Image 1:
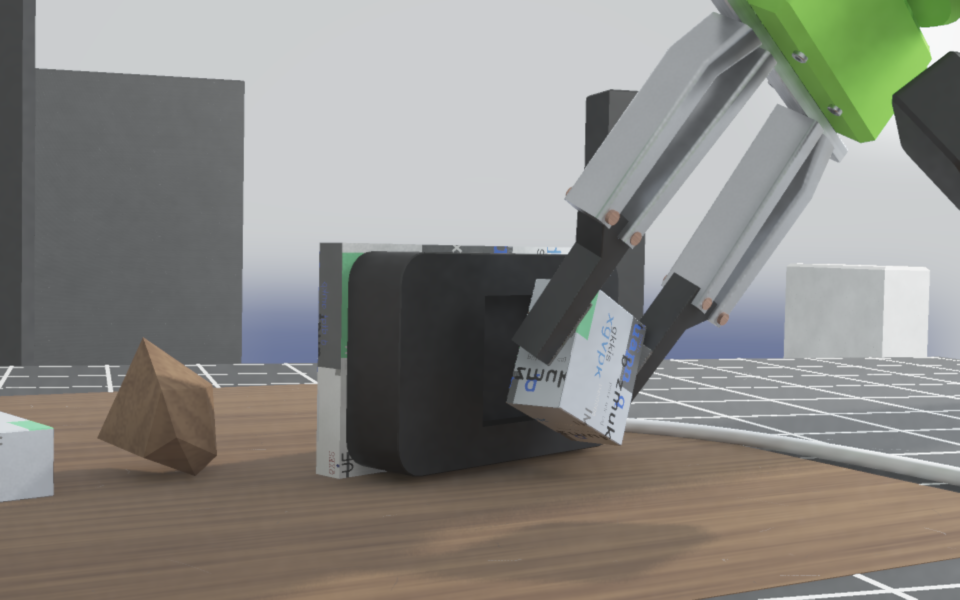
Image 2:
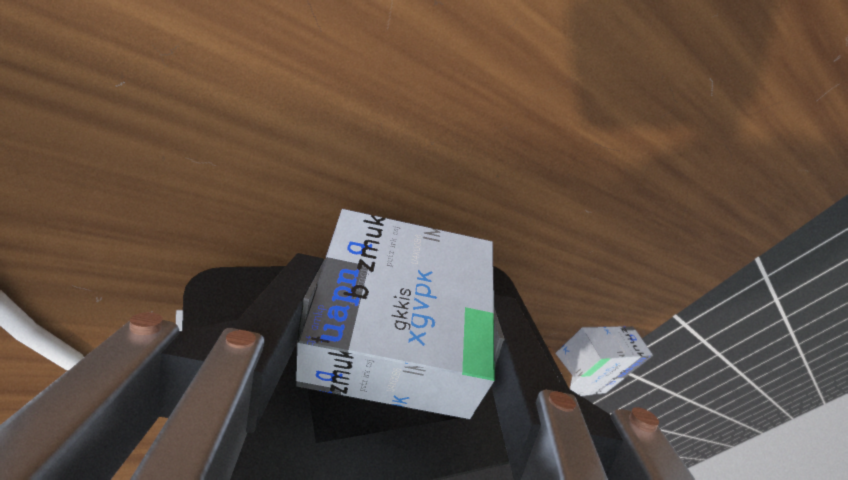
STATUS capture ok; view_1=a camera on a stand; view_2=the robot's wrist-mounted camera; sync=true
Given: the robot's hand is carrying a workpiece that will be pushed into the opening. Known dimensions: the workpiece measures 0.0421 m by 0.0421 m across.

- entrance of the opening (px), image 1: (527, 358)
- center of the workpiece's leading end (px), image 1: (553, 361)
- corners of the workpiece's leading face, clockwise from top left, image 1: (535, 278), (596, 324), (569, 440), (505, 402)
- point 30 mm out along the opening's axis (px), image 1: (597, 365)
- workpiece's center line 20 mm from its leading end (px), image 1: (605, 365)
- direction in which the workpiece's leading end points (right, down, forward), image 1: [-0.81, -0.03, 0.58]
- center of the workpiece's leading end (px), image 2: (396, 329)
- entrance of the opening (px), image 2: (379, 355)
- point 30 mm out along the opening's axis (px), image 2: (411, 289)
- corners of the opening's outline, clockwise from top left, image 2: (294, 298), (425, 292), (471, 416), (315, 443)
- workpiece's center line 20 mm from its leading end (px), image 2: (409, 284)
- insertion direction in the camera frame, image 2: [-0.32, 0.70, 0.65]
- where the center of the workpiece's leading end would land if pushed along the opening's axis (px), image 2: (383, 354)
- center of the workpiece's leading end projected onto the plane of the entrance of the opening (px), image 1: (524, 358)
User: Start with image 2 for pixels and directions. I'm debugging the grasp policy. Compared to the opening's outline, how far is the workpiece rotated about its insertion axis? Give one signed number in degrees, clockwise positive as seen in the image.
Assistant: 23°
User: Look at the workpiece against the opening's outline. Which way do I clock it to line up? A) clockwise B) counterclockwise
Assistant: B
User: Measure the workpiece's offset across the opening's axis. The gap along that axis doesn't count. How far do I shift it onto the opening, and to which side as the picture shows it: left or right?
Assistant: 1 mm to the left
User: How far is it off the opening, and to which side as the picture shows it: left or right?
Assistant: 1 mm to the right
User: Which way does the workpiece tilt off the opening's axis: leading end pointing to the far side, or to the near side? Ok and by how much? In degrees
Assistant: far side, 5°
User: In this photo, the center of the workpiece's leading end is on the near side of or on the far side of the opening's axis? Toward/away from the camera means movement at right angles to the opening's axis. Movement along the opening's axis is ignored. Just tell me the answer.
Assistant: far side
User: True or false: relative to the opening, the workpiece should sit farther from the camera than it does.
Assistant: False
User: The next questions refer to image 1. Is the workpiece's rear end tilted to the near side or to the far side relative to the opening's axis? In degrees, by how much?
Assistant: far side, 7°
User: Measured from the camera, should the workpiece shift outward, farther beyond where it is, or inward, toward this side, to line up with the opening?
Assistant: Outward
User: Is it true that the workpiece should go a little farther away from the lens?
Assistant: Yes
